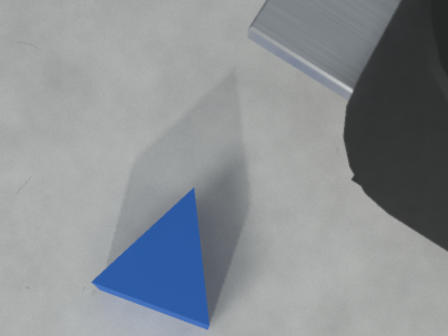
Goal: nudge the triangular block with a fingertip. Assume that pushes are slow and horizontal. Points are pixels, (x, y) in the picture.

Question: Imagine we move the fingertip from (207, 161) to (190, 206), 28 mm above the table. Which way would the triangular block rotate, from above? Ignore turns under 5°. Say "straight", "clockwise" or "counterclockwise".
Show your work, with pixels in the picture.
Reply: In the picture, it goes mostly down.
The center of mass is at (166, 269).
The push's line passes through the center of mass.
Pushing down, through the center of mass, slides it with almost no turn.
Answer: straight
